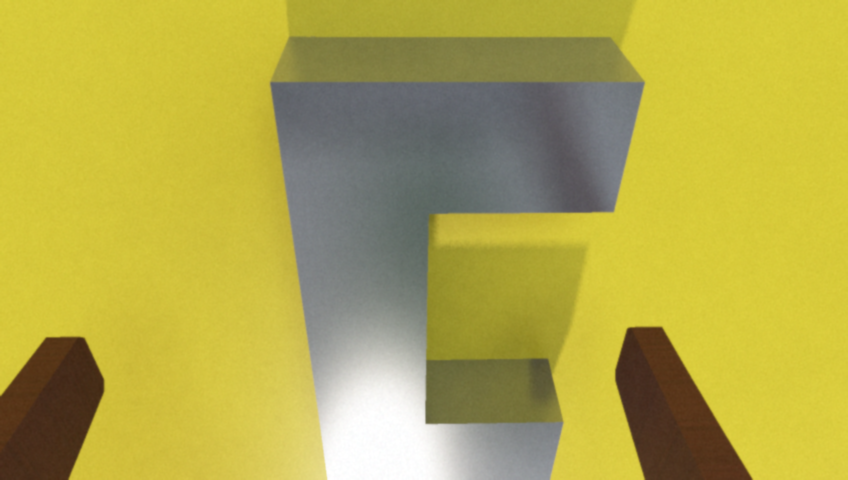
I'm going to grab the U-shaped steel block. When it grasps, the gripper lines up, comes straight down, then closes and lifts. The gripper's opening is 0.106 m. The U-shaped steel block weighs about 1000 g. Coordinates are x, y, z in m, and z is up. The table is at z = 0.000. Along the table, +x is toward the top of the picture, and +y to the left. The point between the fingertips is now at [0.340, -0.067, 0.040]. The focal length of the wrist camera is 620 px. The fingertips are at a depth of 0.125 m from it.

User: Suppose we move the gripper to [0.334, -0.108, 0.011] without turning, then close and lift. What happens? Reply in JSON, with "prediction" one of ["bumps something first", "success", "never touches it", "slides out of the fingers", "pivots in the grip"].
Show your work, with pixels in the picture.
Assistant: Open fingertips: [320, 284] and [749, 277]
Their height above the table: 0.011 m
Way in: a finger hits the U-shaped steel block at [307, 335].
Answer: {"prediction": "bumps something first"}

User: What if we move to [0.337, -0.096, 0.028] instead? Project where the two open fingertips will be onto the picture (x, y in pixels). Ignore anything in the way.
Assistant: [252, 326] and [733, 318]

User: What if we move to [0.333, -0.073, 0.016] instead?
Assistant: [170, 302] and [615, 295]

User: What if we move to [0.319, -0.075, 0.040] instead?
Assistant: [162, 423] and [638, 413]

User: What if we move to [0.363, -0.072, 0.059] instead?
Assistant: [33, 352] and [718, 339]

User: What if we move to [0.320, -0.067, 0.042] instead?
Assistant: [121, 430] and [605, 420]
